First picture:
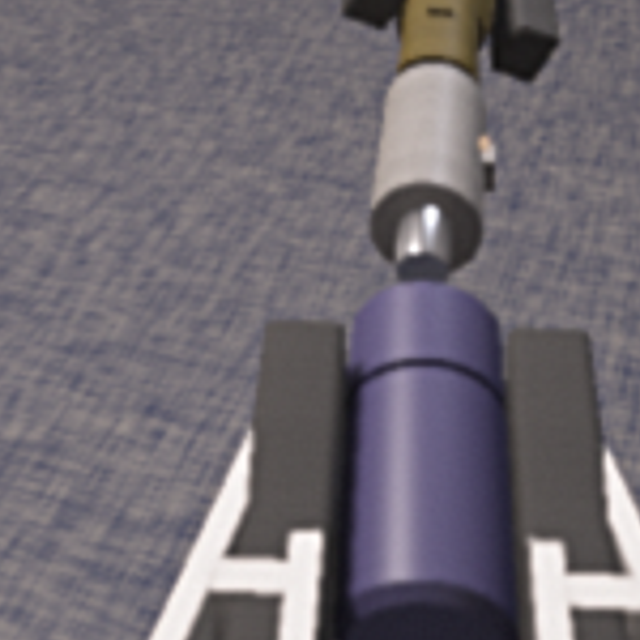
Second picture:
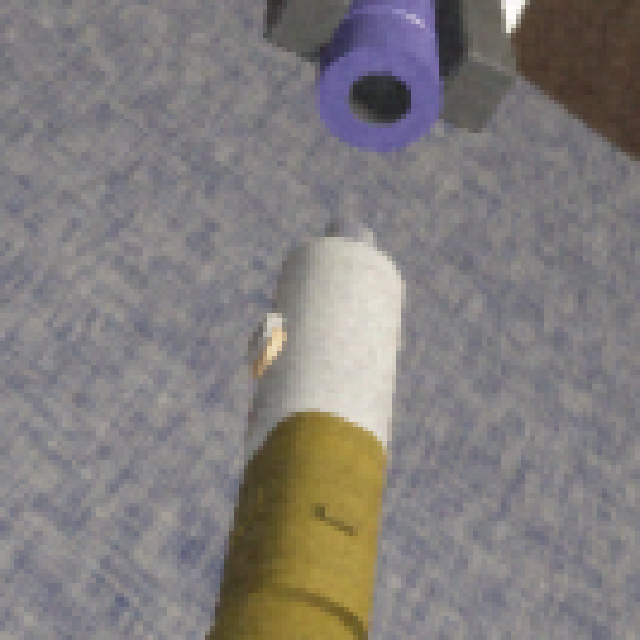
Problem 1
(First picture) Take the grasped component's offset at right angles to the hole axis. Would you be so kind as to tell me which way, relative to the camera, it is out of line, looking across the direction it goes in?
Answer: Away from the camera
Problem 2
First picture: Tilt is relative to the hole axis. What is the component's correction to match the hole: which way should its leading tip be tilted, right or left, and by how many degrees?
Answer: Right, 3 degrees
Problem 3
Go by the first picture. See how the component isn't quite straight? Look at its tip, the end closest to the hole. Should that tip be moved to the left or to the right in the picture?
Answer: Right
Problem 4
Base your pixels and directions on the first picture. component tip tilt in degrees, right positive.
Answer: -3
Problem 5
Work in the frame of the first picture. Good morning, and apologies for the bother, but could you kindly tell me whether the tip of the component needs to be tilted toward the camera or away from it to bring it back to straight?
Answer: Away
